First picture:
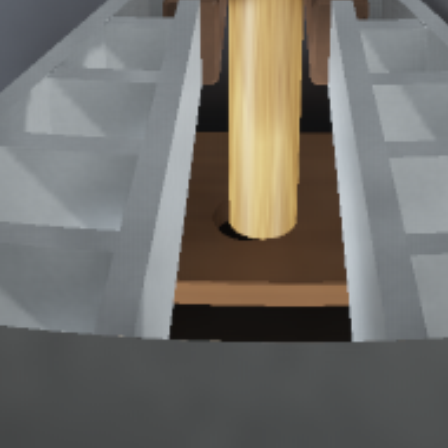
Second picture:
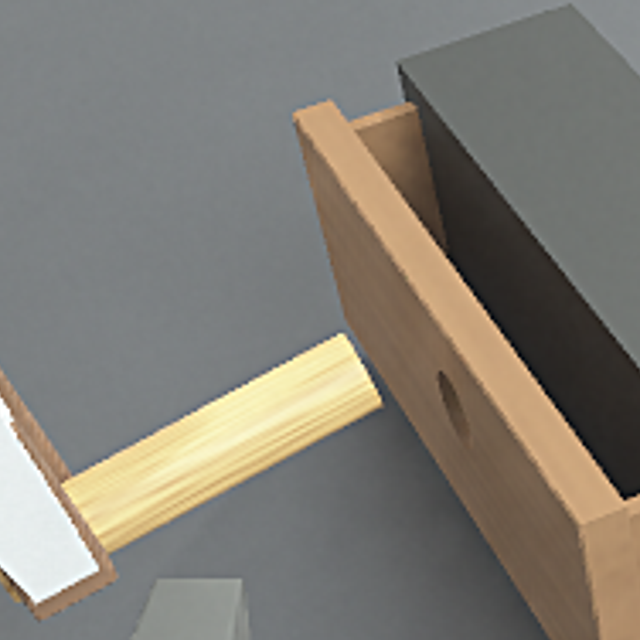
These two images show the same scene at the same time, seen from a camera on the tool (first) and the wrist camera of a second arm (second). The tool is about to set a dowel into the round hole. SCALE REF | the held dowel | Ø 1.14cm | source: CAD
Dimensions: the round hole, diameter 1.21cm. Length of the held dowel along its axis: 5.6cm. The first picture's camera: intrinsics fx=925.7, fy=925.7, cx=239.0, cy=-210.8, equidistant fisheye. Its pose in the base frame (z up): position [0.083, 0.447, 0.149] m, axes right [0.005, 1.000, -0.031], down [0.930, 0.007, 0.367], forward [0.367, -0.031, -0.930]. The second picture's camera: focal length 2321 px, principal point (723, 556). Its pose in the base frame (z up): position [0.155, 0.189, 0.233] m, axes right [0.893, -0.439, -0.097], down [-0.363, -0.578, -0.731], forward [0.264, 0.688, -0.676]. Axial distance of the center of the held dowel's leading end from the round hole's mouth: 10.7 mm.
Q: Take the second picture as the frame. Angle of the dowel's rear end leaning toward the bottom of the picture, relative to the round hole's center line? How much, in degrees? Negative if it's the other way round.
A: 8
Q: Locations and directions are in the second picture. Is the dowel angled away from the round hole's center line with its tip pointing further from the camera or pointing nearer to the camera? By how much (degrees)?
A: Nearer, 6°
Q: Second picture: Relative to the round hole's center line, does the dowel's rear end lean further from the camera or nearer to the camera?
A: Further
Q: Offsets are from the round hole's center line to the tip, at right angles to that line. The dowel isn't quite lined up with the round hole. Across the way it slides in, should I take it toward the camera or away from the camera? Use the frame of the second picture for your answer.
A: away
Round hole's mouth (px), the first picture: (245, 216)
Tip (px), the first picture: (262, 218)
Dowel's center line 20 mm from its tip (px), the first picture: (264, 122)
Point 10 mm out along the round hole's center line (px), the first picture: (245, 180)
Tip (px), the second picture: (362, 369)
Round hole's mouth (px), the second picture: (454, 410)
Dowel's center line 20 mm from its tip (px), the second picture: (234, 438)
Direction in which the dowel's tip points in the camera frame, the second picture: [0.86, -0.49, 0.14]
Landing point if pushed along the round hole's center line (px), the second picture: (434, 343)
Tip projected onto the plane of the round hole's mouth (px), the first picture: (262, 256)
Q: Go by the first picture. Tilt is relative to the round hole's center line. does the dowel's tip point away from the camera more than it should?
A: no
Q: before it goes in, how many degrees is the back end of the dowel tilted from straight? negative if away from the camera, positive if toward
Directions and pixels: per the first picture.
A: -10°
